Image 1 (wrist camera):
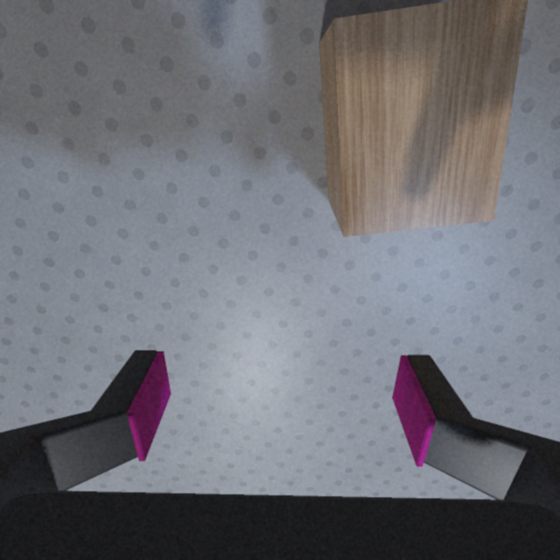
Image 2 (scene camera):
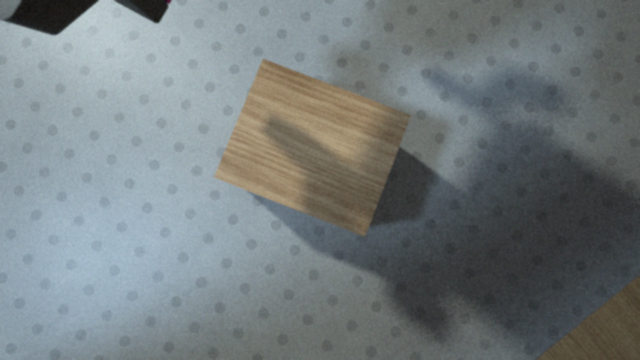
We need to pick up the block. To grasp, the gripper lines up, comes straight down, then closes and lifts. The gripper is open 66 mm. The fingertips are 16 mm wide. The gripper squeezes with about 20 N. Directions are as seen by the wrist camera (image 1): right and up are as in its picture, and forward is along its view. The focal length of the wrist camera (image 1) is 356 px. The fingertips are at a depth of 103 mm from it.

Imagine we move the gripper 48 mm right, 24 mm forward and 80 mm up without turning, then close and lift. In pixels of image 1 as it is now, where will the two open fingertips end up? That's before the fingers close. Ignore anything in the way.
[324, 131] and [509, 133]

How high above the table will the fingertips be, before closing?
41 mm

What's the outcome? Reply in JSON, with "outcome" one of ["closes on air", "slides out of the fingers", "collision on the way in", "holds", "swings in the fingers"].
{"outcome": "holds"}

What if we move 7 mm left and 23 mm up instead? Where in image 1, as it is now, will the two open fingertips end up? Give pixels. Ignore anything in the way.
[144, 293] and [371, 296]

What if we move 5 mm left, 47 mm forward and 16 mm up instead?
[190, 305] and [346, 308]

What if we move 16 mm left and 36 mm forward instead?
[156, 348] and [325, 351]

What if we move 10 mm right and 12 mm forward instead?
[210, 362] and [414, 366]
